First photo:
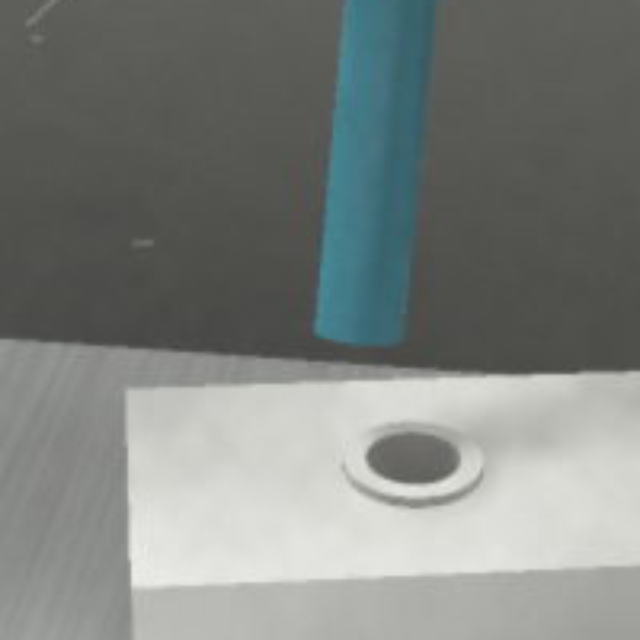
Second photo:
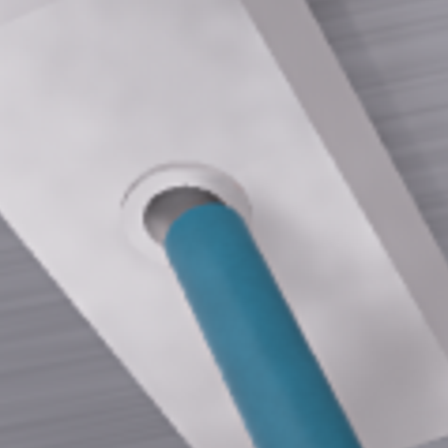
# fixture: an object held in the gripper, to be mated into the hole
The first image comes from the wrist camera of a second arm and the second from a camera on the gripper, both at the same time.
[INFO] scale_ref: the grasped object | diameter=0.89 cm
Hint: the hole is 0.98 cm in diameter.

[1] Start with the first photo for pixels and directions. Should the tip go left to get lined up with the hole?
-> No

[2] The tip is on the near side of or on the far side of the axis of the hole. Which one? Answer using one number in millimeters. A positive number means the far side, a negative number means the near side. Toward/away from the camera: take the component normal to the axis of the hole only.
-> 5

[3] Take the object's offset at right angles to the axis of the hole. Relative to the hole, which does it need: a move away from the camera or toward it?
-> toward

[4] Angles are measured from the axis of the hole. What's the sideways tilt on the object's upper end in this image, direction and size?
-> Right, 4°

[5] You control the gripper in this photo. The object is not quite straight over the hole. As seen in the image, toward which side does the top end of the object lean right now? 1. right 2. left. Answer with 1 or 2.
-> 1

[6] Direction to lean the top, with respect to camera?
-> Toward the camera.

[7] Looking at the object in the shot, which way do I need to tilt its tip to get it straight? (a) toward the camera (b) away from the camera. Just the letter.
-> b
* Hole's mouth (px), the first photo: (413, 458)
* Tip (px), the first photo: (359, 335)
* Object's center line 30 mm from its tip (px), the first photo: (388, 32)
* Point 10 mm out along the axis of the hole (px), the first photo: (417, 373)
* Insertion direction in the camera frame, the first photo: [-0.03, 0.83, 0.55]
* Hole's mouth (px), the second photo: (187, 220)
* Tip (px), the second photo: (206, 239)
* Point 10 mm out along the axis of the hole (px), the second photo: (185, 280)
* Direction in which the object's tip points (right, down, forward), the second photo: [-0.37, -0.70, 0.61]
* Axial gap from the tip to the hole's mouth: 12 mm
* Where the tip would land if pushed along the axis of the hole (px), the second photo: (207, 169)
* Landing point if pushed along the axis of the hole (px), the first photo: (356, 432)
